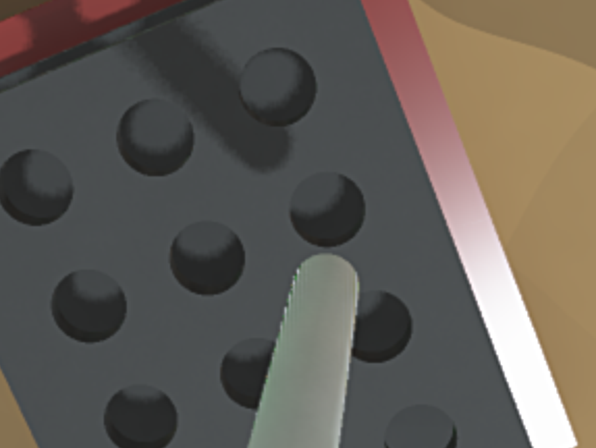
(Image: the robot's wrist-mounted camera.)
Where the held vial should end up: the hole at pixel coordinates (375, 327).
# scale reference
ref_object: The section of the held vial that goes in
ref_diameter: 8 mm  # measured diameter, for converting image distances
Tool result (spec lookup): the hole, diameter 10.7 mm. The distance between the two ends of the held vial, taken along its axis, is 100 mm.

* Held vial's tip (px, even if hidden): (326, 284)
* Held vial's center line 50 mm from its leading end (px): (299, 417)
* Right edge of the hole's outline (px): (412, 326)
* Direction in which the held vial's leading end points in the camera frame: [0.05, -0.34, 0.94]
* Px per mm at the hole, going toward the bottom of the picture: 6.8
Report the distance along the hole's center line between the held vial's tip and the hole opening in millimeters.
Unclear when looking along the axis: probably 18 to 45 mm. A look from the side would help.
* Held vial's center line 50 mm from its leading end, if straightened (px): (339, 397)
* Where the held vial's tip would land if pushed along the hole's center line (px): (320, 229)
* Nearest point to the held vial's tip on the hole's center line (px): (389, 395)
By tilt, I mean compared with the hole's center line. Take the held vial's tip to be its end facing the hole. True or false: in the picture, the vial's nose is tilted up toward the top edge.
True
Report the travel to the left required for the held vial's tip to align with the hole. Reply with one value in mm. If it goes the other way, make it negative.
-7.9
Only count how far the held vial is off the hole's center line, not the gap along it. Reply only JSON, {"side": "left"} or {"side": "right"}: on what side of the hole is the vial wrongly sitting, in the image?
{"side": "left"}
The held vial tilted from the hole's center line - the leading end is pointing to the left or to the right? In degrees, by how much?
Right, 4°
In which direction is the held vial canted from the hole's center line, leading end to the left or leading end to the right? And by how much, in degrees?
Right, 4°
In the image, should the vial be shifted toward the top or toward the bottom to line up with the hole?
Toward the bottom
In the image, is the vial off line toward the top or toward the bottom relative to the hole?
Toward the top
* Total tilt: 5°
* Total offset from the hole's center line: 16.2 mm
